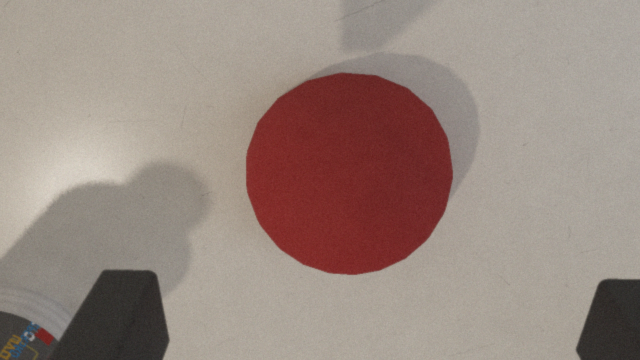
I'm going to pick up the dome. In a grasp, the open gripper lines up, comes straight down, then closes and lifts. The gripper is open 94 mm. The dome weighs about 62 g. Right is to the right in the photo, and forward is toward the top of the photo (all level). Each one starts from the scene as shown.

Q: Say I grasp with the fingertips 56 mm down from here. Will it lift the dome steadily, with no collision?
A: No.

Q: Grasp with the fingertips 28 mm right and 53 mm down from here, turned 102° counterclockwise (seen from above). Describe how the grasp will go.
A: It slips out as the fingers close.
